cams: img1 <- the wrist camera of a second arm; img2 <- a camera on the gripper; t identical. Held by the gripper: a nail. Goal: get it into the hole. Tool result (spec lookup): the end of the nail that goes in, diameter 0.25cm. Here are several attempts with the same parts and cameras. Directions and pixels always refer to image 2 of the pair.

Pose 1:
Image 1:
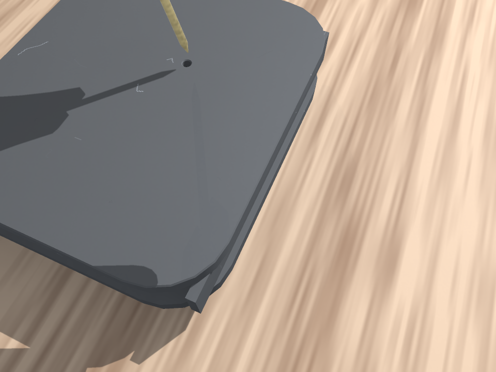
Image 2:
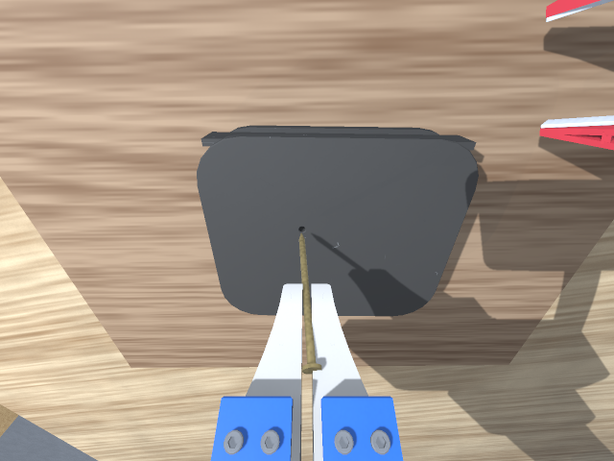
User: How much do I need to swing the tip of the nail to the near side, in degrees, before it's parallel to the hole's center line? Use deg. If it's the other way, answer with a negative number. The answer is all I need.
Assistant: -12
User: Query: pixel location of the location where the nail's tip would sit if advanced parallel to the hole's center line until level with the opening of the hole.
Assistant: (301, 227)

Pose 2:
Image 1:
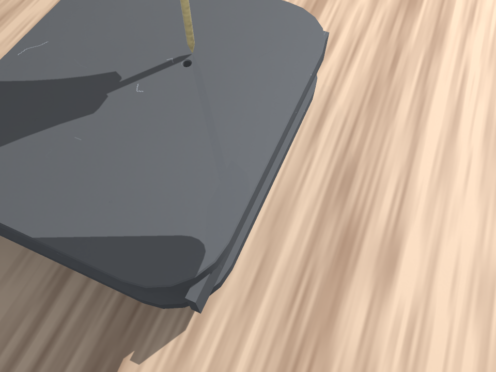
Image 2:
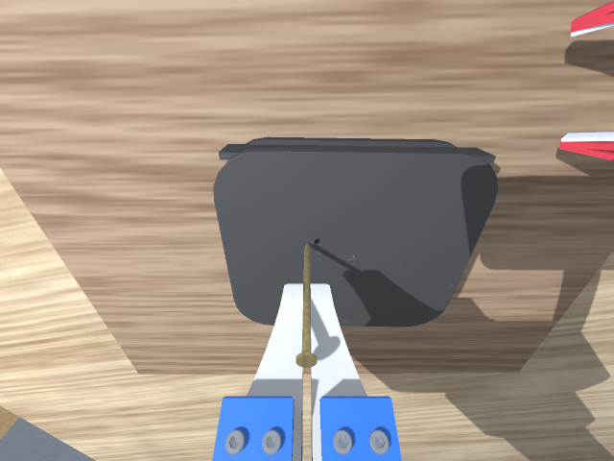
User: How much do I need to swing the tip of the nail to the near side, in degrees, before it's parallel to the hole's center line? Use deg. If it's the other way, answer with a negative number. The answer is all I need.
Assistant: 0
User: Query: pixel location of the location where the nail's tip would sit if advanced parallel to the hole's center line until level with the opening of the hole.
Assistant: (307, 242)

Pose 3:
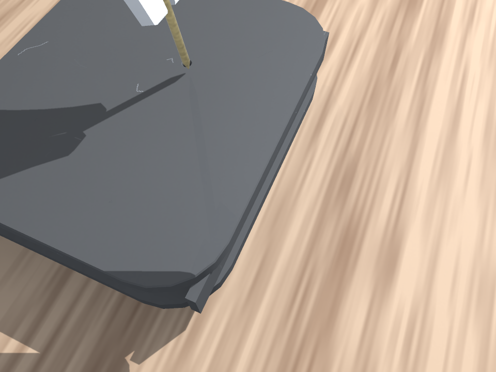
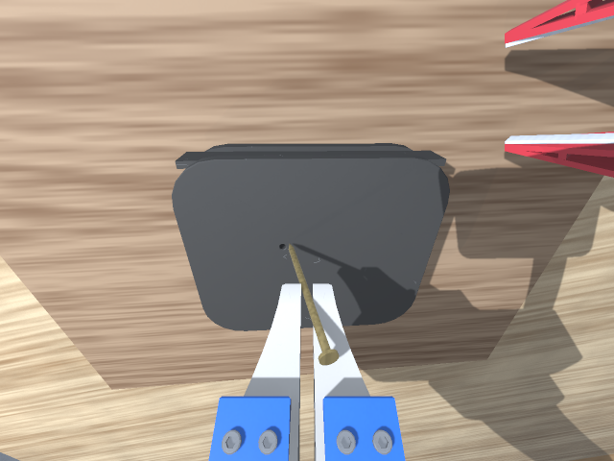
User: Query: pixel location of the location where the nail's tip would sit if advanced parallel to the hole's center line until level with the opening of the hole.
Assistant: (289, 242)

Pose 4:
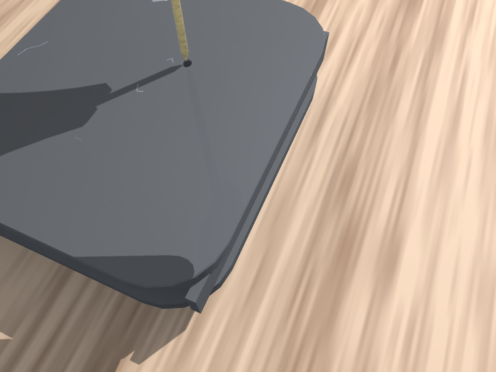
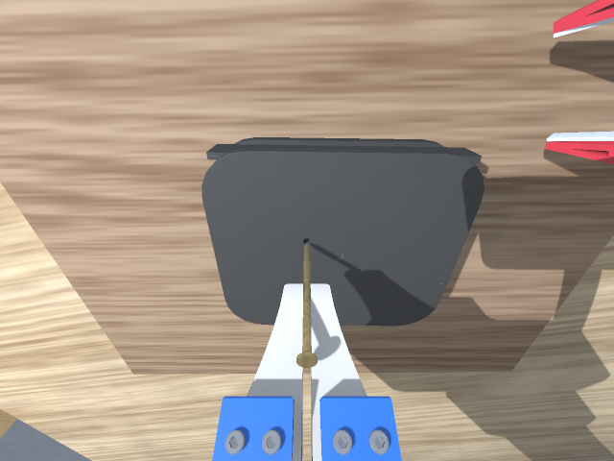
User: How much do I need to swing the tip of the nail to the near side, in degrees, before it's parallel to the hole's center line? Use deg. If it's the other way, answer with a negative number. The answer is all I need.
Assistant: 0
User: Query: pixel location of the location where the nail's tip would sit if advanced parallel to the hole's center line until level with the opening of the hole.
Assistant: (307, 241)

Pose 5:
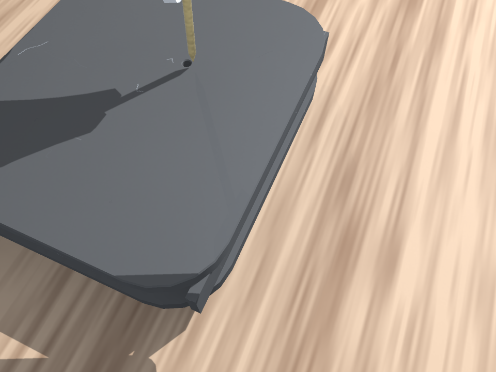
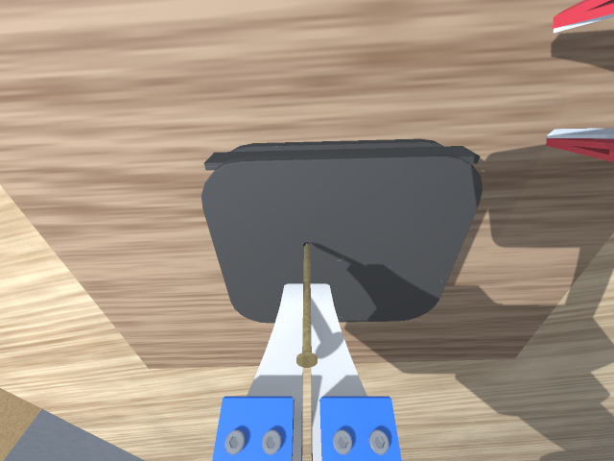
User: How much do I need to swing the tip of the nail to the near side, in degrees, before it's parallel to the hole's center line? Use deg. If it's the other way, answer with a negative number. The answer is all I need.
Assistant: 3
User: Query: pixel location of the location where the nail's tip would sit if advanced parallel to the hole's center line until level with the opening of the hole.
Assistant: (307, 240)
